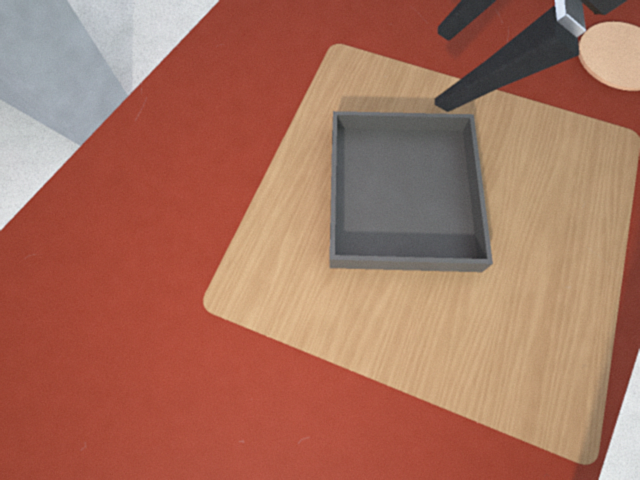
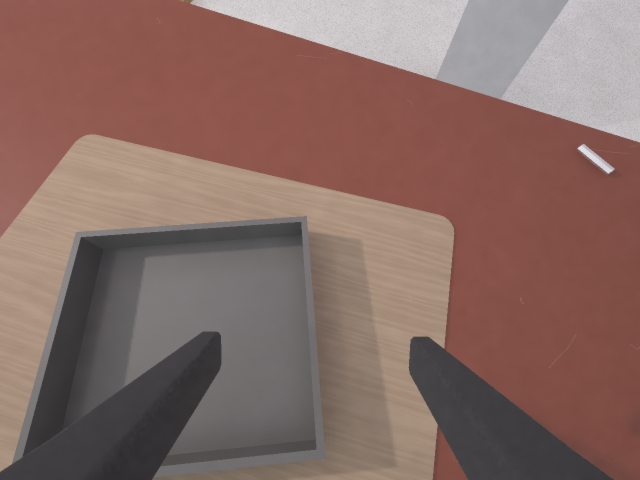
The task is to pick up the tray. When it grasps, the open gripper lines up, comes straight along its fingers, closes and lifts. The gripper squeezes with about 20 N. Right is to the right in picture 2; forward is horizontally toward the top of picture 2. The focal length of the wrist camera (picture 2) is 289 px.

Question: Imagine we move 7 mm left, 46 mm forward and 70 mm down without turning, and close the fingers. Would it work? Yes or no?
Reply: Yes

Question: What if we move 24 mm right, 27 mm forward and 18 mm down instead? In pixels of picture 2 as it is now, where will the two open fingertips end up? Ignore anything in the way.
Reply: (292, 290) and (442, 293)
